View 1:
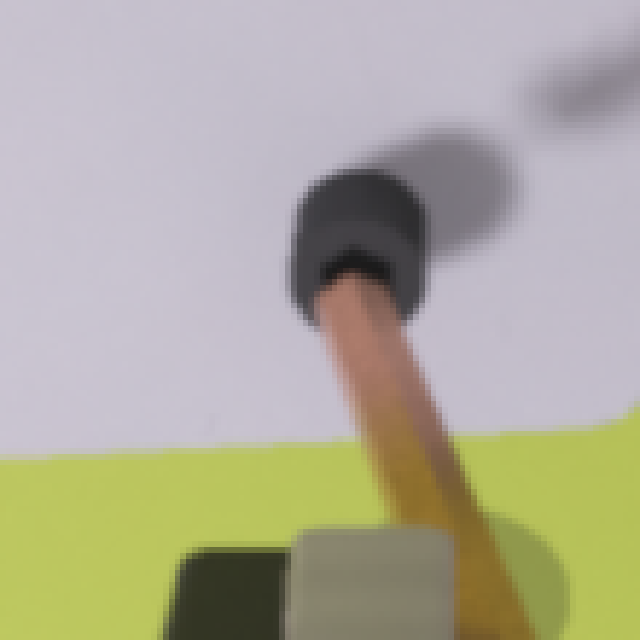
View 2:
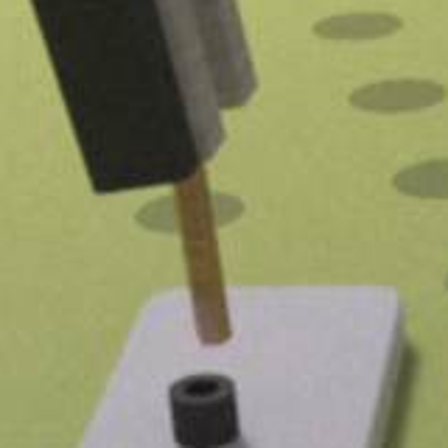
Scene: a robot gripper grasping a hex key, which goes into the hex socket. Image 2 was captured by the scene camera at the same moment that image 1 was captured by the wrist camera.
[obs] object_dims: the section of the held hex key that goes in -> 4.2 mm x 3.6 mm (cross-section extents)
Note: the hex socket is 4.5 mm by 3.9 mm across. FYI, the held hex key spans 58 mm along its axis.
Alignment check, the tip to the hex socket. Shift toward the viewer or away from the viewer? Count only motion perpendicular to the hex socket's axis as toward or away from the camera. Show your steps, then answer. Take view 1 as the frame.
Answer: View 1: tip at (351, 307), hex socket at (357, 281)
View 2: tip at (214, 337), hex socket at (201, 388)
Let g be the gap along the axis, d the offset away from view 1's camera, and s the offset to the right in view 1
s ≈ -0.2 mm
In view 1 it looks 1.3 mm out along the axis: 0.51 g + 0.86 d = 1.3
In view 2 it looks 5.5 mm out along the axis: 0.9 g + 0.17 d - 0.41 s = 5.5
Solving: g = 6.5 mm, d = -2.3 mm
So: away
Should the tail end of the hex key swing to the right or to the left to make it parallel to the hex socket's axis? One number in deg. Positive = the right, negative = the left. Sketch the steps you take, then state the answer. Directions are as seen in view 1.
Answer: Tip at (351, 307)
20 mm back along its center line: (437, 522)
If it were straight, that would be at (333, 539)
The difference has a component of 102.7 px to the right
At about 22.32 px/mm, that's 102.7 / 22.32 = 4.6 mm
Its tail end leans asin(4.6 / 20) = 13° that way, so its tip points to the left
So: -13
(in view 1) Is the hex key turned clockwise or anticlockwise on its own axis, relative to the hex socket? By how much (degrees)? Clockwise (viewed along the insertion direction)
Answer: clockwise, 4 degrees
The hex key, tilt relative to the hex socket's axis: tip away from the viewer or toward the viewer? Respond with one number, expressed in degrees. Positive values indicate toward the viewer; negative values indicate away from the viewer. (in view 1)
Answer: -3
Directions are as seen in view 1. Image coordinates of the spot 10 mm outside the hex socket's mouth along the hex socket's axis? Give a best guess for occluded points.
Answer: (349, 381)
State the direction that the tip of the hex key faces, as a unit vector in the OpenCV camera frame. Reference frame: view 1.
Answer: [-0.23, -0.58, 0.78]
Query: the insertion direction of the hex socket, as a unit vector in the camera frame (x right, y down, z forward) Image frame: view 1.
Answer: [0.00, -0.62, 0.79]
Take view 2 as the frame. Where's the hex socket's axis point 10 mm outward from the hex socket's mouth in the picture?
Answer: (192, 308)
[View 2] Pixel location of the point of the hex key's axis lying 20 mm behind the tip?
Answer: (191, 192)
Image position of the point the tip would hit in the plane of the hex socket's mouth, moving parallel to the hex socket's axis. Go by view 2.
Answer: (220, 388)
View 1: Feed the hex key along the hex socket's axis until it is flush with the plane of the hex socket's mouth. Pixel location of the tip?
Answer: (356, 245)
